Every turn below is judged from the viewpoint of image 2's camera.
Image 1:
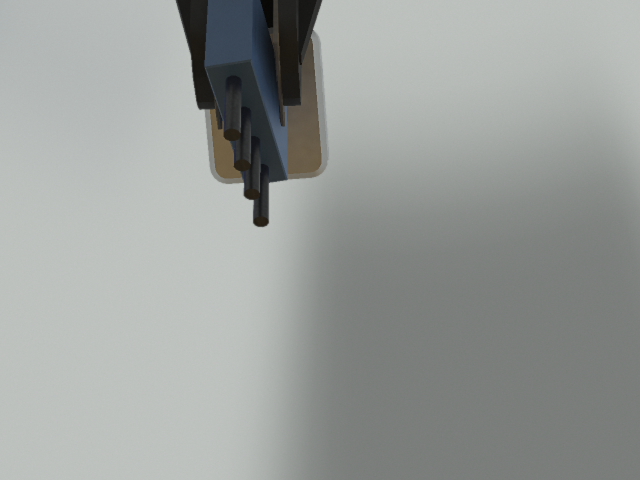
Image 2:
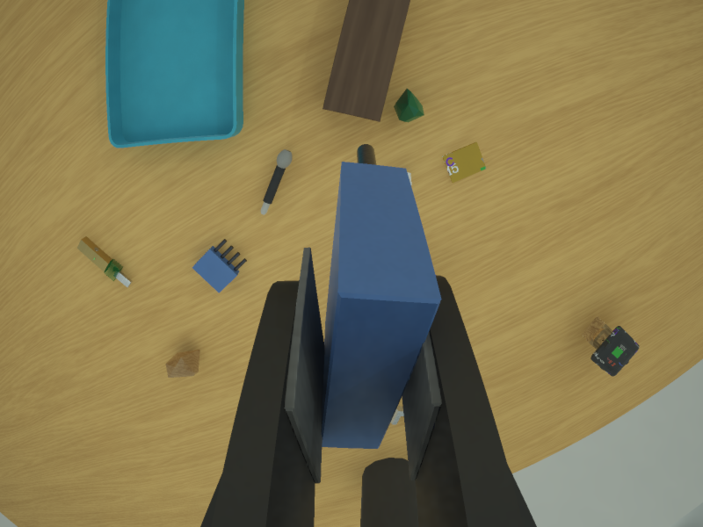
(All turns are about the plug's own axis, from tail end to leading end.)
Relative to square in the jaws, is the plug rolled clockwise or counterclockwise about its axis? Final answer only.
Clockwise
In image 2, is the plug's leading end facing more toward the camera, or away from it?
Away
